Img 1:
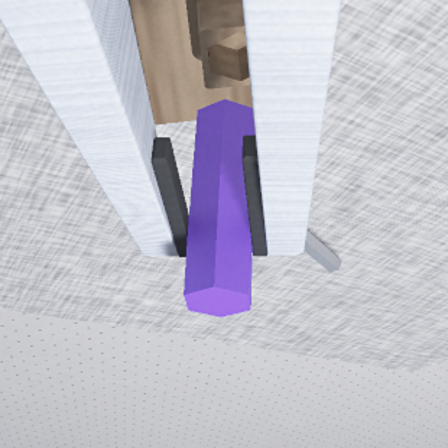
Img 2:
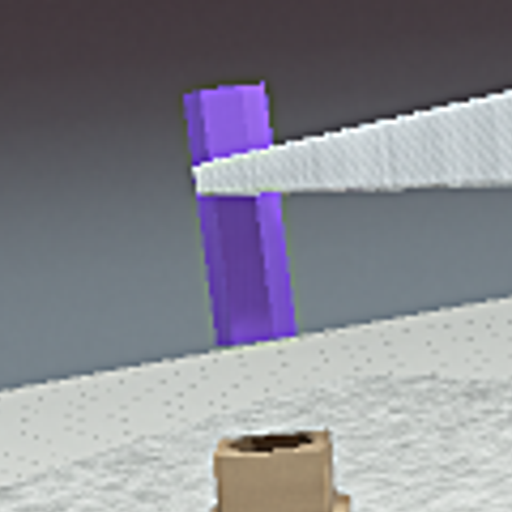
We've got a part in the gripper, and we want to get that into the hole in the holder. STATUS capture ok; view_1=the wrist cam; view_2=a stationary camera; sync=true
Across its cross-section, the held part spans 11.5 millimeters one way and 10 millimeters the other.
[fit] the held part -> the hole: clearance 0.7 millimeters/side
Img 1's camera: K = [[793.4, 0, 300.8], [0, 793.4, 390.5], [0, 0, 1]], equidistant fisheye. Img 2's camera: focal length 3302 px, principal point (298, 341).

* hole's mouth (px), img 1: (239, 57)
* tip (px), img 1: (227, 119)
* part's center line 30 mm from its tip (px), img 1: (219, 269)
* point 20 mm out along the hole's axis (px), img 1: (249, 138)
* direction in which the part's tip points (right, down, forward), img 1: [0.00, -0.95, 0.31]
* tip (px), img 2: (256, 340)
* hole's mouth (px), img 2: (272, 443)
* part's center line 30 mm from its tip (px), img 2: (229, 130)
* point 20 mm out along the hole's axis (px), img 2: (258, 303)
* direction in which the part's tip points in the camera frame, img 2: [0.13, 0.99, 0.03]
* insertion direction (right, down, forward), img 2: [0.09, 0.98, 0.16]
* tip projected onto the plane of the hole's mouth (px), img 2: (266, 439)
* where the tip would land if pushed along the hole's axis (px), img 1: (221, 63)

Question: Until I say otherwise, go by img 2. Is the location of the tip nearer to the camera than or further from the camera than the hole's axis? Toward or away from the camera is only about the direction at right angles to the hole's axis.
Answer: further

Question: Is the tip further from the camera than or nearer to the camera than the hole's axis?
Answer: further

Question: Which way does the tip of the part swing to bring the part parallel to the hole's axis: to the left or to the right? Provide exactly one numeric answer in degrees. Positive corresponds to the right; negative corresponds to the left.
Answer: -2.1

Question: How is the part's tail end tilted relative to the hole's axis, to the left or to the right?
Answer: left

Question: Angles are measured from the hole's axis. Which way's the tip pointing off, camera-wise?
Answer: Toward the camera.

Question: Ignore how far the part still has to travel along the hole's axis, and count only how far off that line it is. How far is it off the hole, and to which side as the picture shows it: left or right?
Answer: 0.8 mm to the left

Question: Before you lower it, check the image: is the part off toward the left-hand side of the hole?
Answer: Yes
